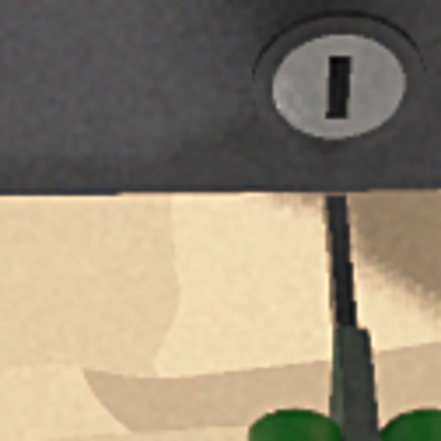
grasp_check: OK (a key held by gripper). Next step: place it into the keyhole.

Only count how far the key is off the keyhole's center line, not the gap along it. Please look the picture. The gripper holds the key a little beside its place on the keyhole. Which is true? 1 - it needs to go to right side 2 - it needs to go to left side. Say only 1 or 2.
1
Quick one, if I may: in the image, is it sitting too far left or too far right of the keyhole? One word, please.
left
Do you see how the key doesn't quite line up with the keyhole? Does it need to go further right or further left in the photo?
It needs to go further right.
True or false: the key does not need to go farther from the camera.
True
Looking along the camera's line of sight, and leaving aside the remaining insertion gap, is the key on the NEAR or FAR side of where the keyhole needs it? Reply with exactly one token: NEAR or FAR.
FAR
